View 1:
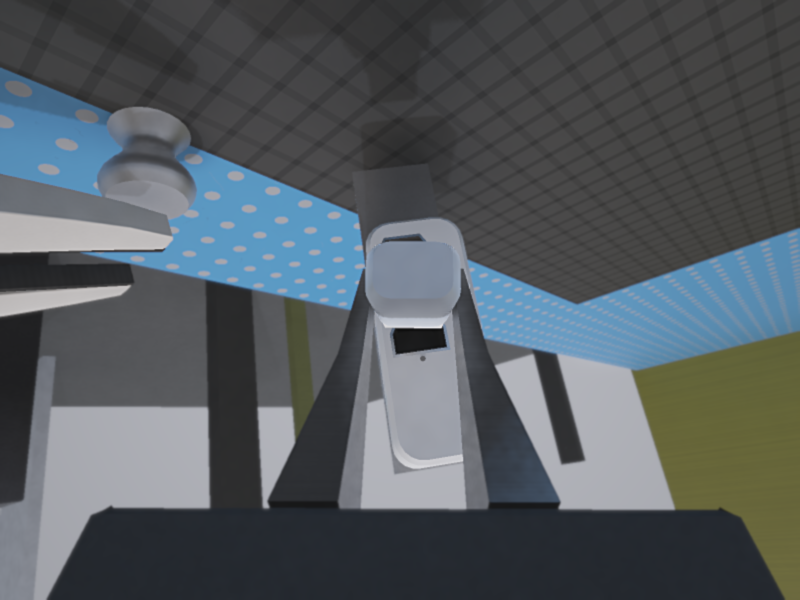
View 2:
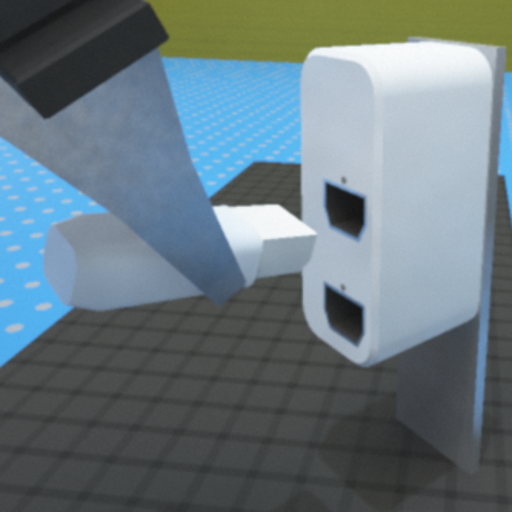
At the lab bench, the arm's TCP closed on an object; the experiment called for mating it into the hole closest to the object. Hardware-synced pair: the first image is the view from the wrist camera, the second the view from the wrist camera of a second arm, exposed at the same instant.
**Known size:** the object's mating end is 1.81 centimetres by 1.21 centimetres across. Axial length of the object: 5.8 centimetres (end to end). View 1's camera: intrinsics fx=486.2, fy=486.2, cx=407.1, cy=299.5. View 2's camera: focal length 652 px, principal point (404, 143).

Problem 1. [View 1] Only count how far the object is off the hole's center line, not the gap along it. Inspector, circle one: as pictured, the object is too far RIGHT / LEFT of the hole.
Left
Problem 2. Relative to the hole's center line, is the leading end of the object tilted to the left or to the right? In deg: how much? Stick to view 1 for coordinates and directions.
1° right
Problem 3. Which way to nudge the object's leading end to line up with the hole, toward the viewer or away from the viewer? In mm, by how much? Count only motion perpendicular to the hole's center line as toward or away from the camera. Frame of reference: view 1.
2.4 mm toward
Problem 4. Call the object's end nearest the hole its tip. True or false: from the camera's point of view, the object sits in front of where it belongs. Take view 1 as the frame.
False
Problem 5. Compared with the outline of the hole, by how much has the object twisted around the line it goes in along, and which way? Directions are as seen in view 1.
Clockwise, 9°.
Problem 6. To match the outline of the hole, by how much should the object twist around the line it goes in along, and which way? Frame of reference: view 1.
Anticlockwise, 9°.
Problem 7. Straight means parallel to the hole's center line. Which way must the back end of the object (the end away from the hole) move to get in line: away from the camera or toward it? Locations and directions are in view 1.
Away from the camera
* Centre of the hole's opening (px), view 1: (418, 334)
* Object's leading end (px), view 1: (413, 309)
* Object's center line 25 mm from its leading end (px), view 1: (413, 296)
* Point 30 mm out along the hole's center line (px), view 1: (424, 306)
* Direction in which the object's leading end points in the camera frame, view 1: [0.01, 0.16, 0.99]
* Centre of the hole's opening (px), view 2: (344, 210)
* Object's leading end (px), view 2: (292, 239)
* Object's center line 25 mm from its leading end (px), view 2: (207, 248)
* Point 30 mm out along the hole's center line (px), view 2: (249, 235)
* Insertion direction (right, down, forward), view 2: [0.75, -0.14, 0.65]
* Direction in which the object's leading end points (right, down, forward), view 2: [0.68, 0.02, 0.74]
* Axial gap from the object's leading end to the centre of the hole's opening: 18.7 mm
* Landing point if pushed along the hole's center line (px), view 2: (348, 224)
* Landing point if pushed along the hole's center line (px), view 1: (410, 326)
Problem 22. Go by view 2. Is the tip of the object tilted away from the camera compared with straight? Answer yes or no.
yes
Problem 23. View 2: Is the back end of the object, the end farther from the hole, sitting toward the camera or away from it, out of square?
Toward the camera
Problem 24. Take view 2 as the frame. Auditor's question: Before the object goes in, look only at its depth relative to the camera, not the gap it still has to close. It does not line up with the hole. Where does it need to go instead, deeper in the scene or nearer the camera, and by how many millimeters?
Deeper in the scene, 0.7 mm
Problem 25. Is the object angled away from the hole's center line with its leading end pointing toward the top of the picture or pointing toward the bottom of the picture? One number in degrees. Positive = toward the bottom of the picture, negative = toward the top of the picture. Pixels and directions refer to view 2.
8
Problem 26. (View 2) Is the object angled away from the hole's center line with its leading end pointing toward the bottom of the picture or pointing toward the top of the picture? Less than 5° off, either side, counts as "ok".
Down
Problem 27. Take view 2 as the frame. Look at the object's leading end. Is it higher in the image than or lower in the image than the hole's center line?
Lower
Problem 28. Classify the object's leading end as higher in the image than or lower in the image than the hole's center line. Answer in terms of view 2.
Lower
